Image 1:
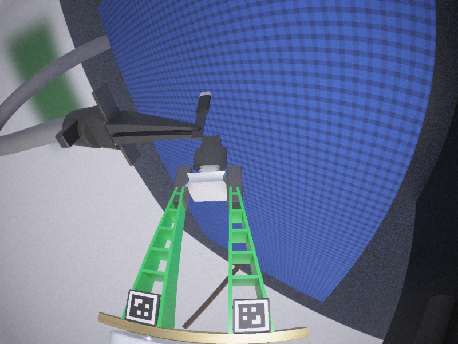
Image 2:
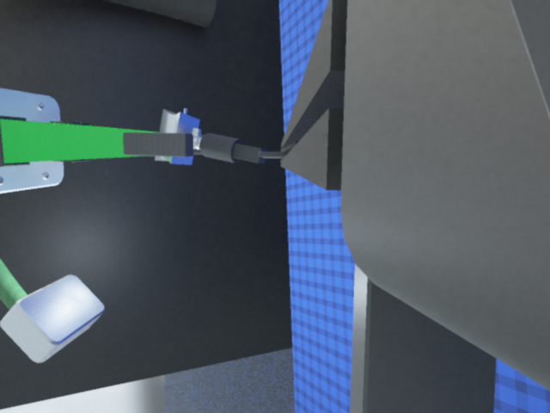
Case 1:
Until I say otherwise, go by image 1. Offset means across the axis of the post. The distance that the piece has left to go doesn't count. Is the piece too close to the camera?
Yes.

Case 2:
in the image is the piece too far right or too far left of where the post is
too far right

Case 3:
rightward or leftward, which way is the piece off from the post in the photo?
rightward

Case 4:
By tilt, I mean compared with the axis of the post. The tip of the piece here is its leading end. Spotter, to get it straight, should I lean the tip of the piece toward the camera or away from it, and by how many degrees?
Away from the camera, 11°

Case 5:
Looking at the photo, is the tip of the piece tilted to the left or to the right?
To the left.
